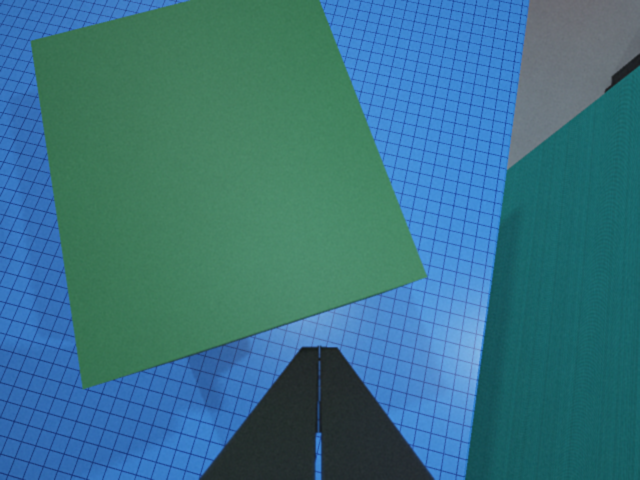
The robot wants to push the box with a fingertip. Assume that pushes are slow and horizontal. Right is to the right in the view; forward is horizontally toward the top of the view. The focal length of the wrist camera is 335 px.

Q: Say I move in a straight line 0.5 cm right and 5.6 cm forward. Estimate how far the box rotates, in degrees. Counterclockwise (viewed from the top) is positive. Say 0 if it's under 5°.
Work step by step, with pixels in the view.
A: The push goes from (319, 364) to (330, 239).
In the view, it goes mostly up.
The center of mass is at (238, 190). Projected to the push's height, it's at (229, 176).
The push's line passes right of the center of mass.
Pushing up, right of the center of mass, turns it counterclockwise.
Answer: 15
